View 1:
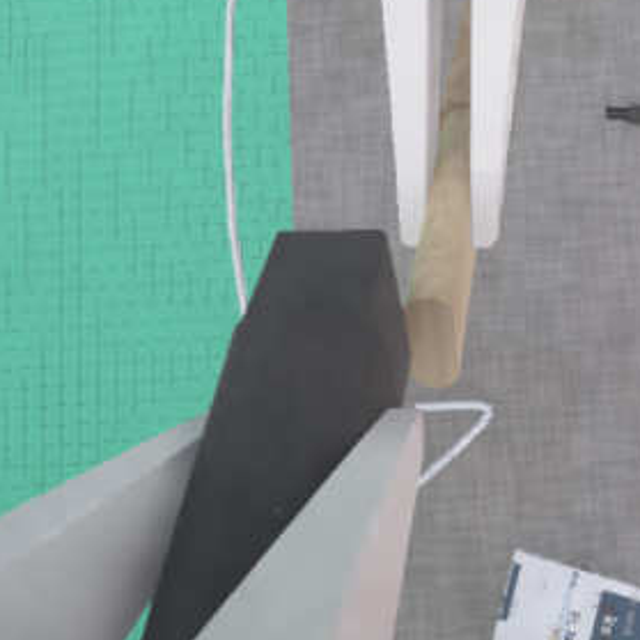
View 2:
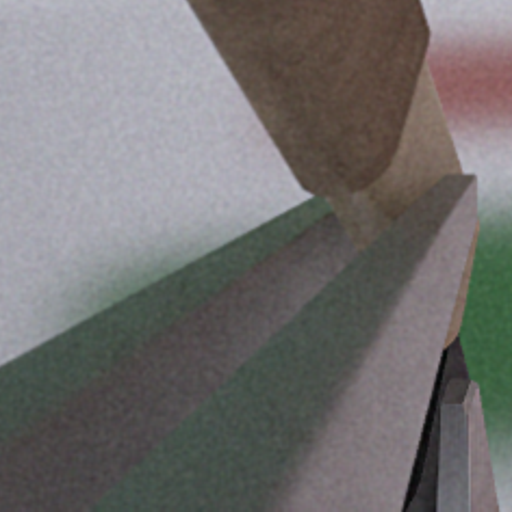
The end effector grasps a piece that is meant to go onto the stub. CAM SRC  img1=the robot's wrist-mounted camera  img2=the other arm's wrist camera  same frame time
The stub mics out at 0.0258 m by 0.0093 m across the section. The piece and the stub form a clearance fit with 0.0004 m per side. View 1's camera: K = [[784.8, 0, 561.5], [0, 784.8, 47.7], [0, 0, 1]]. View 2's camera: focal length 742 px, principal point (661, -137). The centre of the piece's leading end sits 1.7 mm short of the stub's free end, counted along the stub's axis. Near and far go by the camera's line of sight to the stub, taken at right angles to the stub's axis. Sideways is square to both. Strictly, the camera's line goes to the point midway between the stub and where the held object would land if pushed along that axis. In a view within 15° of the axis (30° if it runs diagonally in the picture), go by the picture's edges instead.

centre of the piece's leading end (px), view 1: (348, 298)
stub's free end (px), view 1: (431, 344)
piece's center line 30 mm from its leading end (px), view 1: (301, 469)
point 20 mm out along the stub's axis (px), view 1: (413, 446)
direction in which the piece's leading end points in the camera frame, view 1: [0.00, -0.56, 0.83]
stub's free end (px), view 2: (445, 274)
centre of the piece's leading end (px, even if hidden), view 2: (351, 368)
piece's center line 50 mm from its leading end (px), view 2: (416, 438)
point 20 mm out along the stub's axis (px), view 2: (463, 316)
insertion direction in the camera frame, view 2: [0.00, -0.78, -0.63]
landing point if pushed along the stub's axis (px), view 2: (348, 364)
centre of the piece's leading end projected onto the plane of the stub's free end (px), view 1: (351, 290)
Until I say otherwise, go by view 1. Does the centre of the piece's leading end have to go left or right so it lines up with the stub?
right
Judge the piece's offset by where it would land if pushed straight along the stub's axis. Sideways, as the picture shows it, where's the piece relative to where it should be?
Too far left
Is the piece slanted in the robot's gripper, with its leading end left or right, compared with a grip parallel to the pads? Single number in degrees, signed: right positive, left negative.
0
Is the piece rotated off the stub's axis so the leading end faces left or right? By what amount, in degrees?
left, 1°
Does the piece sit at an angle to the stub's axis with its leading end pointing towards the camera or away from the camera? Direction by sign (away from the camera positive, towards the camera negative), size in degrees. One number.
-2
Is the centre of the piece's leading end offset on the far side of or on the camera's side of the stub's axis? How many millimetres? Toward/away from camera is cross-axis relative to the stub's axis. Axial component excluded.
camera's side, 11 mm
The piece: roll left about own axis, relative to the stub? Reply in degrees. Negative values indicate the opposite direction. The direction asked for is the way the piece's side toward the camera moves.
1
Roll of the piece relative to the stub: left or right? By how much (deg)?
left, 1°
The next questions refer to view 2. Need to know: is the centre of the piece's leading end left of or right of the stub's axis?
left
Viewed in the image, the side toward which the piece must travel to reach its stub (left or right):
Right
